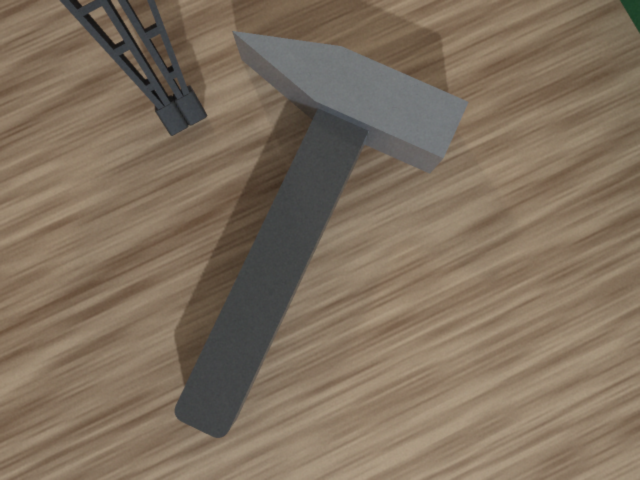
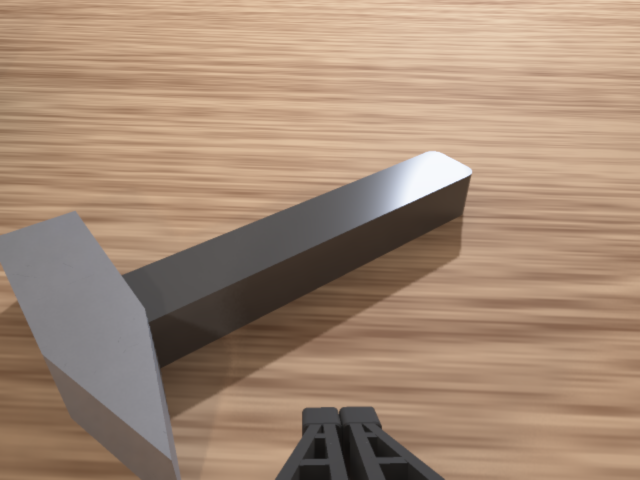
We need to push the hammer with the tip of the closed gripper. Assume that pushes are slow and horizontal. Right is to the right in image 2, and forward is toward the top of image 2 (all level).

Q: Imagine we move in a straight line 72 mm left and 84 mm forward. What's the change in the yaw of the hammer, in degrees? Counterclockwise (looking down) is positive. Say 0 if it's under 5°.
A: 33

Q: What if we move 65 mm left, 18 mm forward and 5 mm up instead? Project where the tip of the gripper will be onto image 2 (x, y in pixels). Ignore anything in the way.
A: [128, 372]

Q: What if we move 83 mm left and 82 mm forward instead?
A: [130, 255]

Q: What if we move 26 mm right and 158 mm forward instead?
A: [379, 165]
